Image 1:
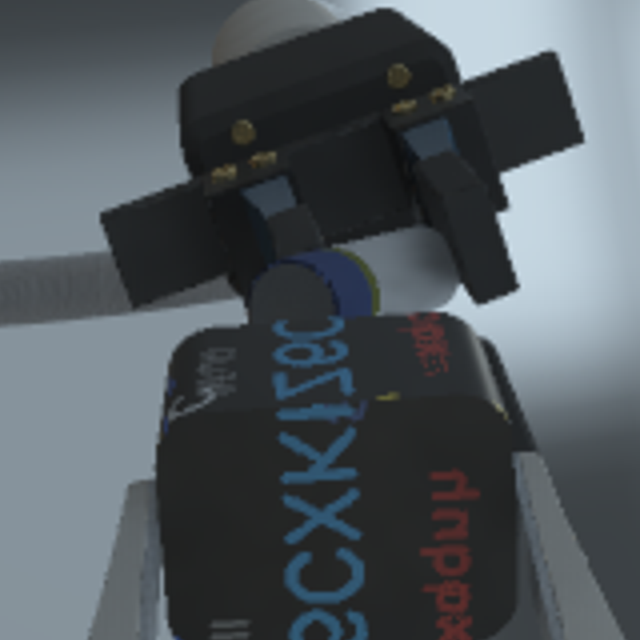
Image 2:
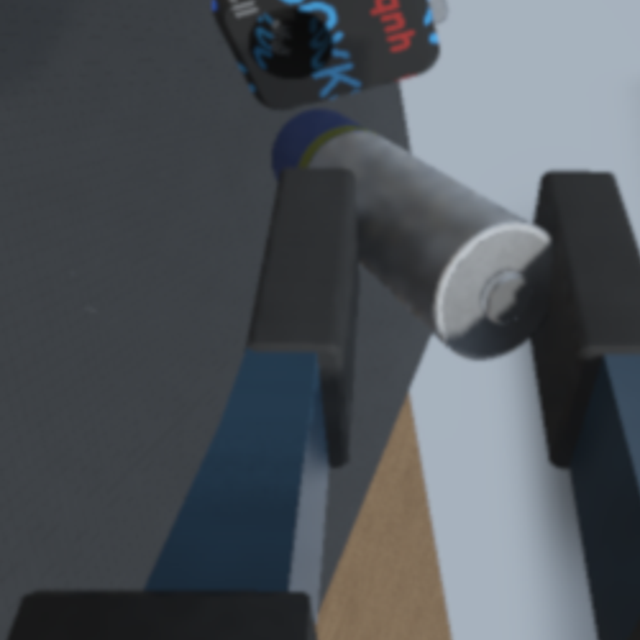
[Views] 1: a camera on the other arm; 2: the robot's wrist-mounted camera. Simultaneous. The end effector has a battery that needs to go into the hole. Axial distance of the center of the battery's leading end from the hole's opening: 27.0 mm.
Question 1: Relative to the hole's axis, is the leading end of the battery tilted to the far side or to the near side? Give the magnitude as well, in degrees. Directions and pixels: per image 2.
far side, 25°

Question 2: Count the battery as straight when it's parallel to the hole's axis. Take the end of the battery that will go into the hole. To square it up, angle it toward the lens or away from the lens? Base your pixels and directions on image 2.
Toward the lens

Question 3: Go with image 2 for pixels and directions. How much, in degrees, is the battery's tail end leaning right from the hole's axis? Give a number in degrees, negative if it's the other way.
+19

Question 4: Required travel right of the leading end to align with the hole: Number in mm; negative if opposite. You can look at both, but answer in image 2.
-4

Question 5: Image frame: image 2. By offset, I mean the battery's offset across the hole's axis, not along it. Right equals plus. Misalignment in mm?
4 mm

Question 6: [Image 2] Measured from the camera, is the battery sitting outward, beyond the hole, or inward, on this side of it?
Outward

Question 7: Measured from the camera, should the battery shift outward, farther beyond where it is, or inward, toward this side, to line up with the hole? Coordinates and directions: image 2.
Inward
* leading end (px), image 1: (291, 311)
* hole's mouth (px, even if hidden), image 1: (269, 436)
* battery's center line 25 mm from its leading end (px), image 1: (363, 288)
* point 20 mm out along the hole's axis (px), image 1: (268, 356)
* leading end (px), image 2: (316, 154)
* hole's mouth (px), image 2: (291, 45)
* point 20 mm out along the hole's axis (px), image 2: (289, 117)
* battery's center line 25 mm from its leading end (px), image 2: (387, 208)
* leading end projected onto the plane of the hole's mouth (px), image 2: (314, 52)
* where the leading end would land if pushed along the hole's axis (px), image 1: (296, 412)

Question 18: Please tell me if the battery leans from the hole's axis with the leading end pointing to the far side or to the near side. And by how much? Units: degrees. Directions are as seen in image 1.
near side, 17°

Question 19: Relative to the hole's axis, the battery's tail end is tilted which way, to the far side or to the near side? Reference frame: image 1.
far side
